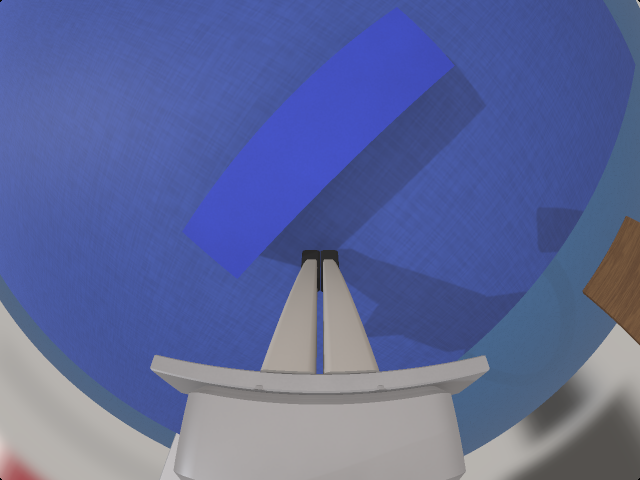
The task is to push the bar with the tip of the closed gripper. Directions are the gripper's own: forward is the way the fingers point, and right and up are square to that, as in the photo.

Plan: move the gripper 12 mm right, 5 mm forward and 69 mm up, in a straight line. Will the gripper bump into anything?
Yes.

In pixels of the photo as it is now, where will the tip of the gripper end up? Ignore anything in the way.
(353, 105)
